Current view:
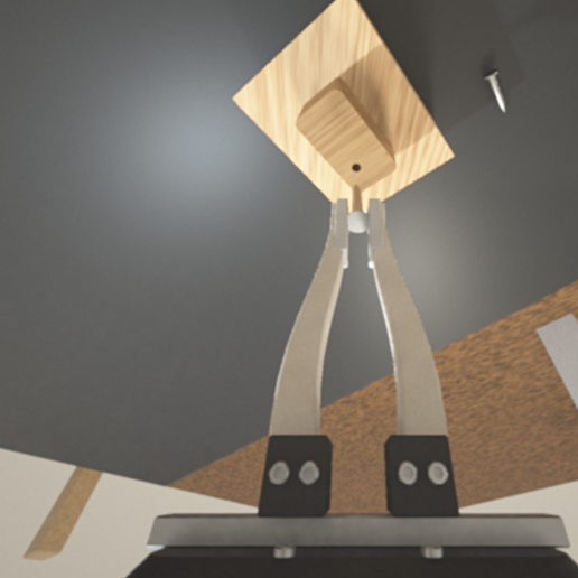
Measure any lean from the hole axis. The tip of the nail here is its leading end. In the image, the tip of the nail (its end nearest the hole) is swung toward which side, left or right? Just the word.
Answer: left

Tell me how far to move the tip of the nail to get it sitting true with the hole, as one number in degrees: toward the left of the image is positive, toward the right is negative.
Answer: -1.9°

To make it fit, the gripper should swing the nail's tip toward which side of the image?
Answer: Right

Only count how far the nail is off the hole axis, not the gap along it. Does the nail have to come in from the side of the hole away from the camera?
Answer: Yes

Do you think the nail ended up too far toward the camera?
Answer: No

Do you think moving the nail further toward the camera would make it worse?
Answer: No
